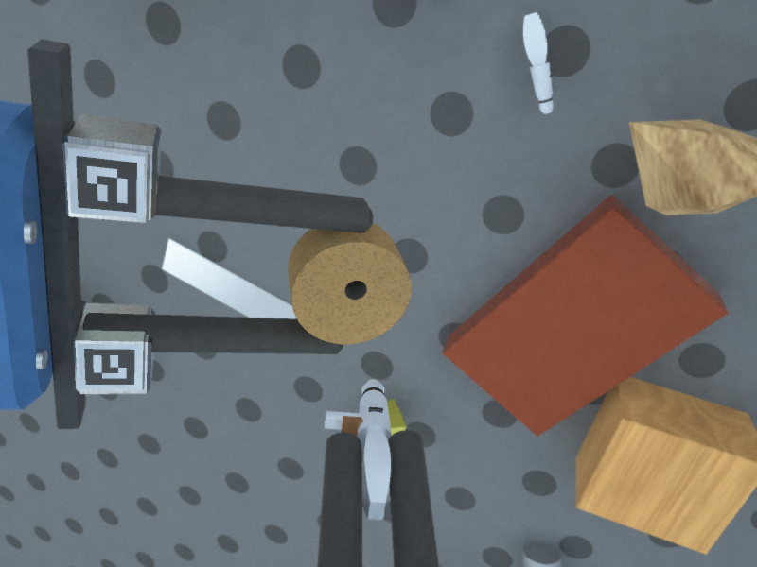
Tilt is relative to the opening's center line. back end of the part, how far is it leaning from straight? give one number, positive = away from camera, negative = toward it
-8°
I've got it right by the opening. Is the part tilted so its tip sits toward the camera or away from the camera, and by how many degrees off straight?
Tip away from the camera, 8°
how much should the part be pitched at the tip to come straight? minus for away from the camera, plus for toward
+8°
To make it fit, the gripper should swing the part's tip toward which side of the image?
Left
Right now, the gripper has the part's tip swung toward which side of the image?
Right
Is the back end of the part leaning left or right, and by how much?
Left, 8°
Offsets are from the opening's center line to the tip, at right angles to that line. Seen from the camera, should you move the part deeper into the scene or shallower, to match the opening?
Shallower
